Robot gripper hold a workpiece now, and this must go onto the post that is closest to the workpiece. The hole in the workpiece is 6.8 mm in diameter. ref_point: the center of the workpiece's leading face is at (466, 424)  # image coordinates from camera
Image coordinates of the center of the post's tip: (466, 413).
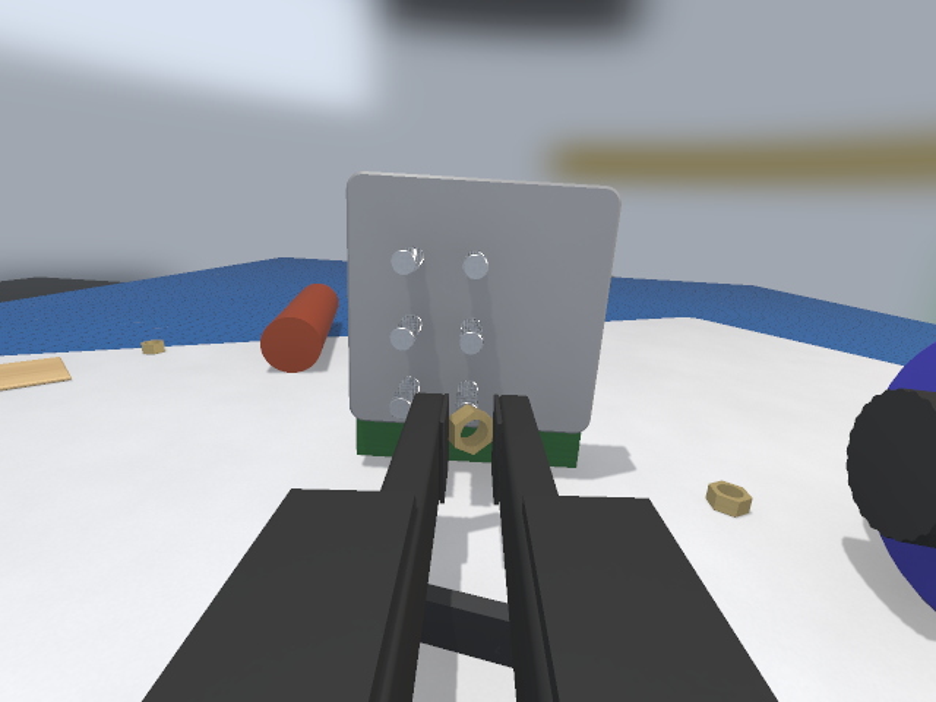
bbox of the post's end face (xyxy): [455, 402, 478, 423]
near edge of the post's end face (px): (467, 402)
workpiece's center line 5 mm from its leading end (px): (474, 433)
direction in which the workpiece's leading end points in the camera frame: [-0.38, -0.25, 0.89]
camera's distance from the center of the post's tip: 11.3 cm
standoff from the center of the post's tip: 4 mm
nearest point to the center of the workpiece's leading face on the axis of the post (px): (466, 420)
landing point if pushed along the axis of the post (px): (466, 417)

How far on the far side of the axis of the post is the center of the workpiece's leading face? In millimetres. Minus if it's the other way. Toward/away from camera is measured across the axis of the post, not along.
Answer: 1

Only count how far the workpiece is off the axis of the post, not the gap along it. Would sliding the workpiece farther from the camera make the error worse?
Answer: Yes

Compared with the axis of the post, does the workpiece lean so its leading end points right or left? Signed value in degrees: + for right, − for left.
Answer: -23.1

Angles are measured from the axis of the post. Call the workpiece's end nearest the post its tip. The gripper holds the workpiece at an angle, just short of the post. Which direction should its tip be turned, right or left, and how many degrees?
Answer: Right, 23.1 degrees
